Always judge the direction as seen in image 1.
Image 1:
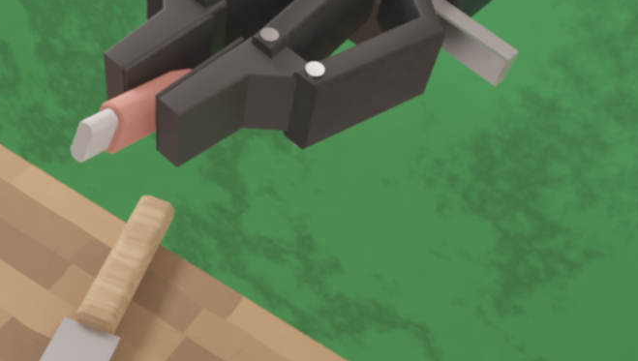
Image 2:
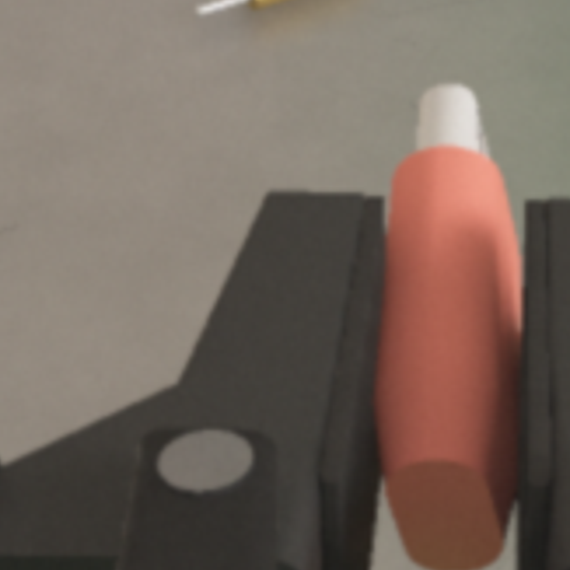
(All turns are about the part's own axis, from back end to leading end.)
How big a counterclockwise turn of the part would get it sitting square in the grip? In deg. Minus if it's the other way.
11
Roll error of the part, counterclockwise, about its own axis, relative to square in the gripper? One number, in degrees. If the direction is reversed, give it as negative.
-11
